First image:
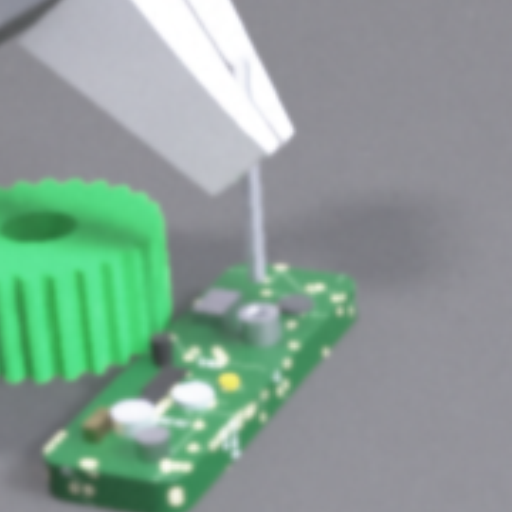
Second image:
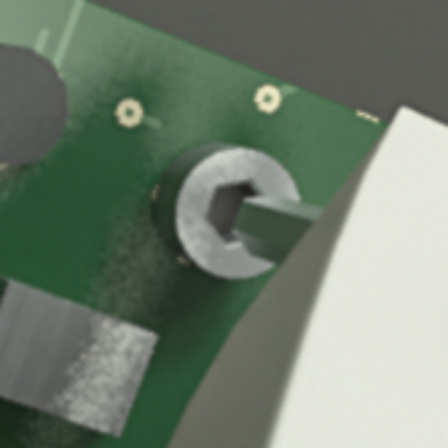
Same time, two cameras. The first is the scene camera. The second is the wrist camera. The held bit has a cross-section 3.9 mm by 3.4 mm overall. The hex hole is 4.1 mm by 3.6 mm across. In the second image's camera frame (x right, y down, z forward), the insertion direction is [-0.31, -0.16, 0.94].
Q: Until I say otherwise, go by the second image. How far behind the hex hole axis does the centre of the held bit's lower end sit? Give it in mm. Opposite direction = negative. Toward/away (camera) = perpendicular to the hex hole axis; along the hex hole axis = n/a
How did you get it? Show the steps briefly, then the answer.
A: The second image: tip at (261, 224), hex hole at (239, 213)
The first image: tip at (256, 279), hex hole at (258, 312)
Let g be the gap along the axis, d the offset away from the second image's camera, and s the offset downward in the second image
s ≈ 0.2 mm
In the second image it looks 1.4 mm out along the axis: 0.3 g + 0.95 d = 1.4
In the first image it looks 6.5 mm out along the axis: 0.9 g - 0.4 d + 0.17 s = 6.5
Solving: g = 6.9 mm, d = -0.7 mm
Answer: -0.7
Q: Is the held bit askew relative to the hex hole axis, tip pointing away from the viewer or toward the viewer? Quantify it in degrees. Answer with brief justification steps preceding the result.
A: Tip at (261, 224)
10 mm back along its center line: (310, 240)
If it were straight, that would be at (314, 242)
The difference has a component of 3.3 px toward the viewer
At about 16.93 px/mm, that's 3.3 / 16.93 = 0.2 mm
Its back end leans asin(0.2 / 10) = 1° that way, so its tip points away from the viewer
Answer: away, 1°
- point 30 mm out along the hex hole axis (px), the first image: (248, 172)
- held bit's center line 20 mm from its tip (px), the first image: (250, 185)
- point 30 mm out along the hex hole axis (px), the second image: (408, 268)
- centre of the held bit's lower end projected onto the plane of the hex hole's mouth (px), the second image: (228, 214)
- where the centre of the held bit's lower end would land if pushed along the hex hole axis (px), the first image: (258, 311)
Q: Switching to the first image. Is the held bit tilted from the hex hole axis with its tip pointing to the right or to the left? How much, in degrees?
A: 0°
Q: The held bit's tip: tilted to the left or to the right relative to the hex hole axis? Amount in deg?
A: 0°
